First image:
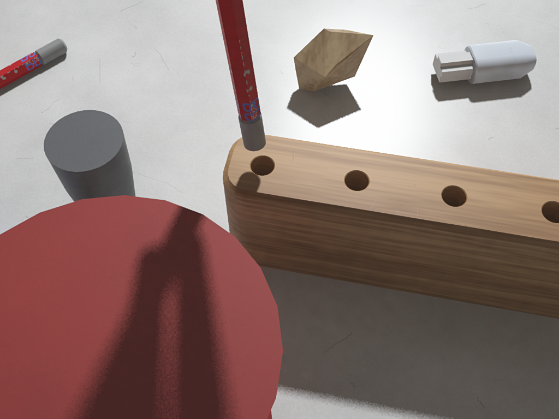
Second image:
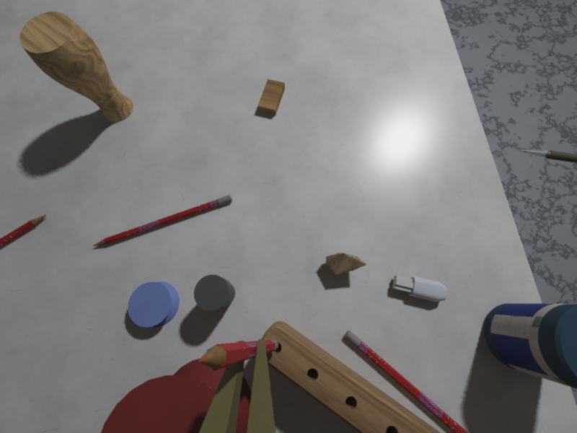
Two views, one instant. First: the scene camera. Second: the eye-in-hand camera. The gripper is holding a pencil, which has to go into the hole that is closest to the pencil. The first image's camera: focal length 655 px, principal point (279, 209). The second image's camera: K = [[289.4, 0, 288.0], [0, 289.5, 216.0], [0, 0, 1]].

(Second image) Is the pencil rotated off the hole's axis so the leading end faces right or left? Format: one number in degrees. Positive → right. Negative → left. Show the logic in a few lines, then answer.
Leading end at (273, 345)
50 mm back along its center line: (261, 347)
If it were straight, that would be at (266, 358)
The difference has a component of 5.0 px left
At about 1.82 px/mm, that's 5.0 / 1.82 = 2.7 mm
Its back end leans asin(2.7 / 50) = 3° that way, so its leading end points right
=> 3

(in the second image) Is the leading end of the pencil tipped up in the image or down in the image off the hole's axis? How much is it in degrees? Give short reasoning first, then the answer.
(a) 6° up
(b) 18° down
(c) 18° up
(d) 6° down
Leading end at (273, 345)
50 mm back along its center line: (261, 347)
If it were straight, that would be at (266, 358)
The difference has a component of 10.9 px up in the image
At about 2.0 px/mm, that's 10.9 / 2.0 = 5.4 mm
Its back end leans asin(5.4 / 50) = 6° that way, so its leading end points down in the image
=> d

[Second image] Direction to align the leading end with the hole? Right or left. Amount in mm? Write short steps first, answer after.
Leading end at (273, 345), hole at (275, 347)
Gap along the axis ≈ 8.1 mm
Pushed straight in, it lands at (274, 343)
Its miss has a component of 1.6 px left
Scale that way ≈ 1.36 px/mm
Offset = 1.6 / 1.36 = 1.2 mm
=> Right, 1.2 mm

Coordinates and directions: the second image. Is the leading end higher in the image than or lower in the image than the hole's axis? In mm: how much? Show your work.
Leading end at (273, 345), hole at (275, 347)
Gap along the axis ≈ 8.1 mm
Pushed straight in, it lands at (274, 343)
Its miss has a component of 4.3 px up in the image
Scale that way ≈ 1.48 px/mm
Offset = 4.3 / 1.48 = 2.9 mm
=> Higher, 2.9 mm
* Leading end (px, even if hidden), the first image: (255, 145)
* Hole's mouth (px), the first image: (262, 165)
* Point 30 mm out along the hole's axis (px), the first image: (260, 104)
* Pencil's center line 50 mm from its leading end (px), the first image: (231, 16)
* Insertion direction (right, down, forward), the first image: [0.00, 0.54, 0.84]
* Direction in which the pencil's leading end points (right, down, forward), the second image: [0.08, 0.38, 0.92]
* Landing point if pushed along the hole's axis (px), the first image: (255, 160)
